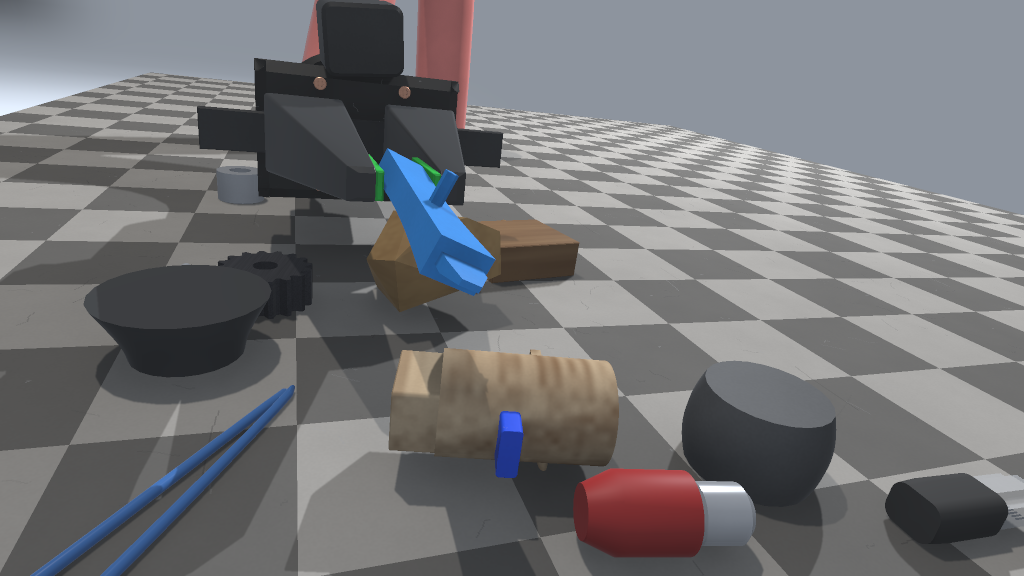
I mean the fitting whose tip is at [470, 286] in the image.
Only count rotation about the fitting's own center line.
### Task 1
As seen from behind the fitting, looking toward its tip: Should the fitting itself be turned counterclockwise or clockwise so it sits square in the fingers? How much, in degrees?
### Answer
24 degrees clockwise
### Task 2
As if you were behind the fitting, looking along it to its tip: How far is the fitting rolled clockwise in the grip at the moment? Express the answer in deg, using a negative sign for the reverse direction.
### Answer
-24
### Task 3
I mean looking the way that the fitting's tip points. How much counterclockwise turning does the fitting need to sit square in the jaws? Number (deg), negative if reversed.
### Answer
-24
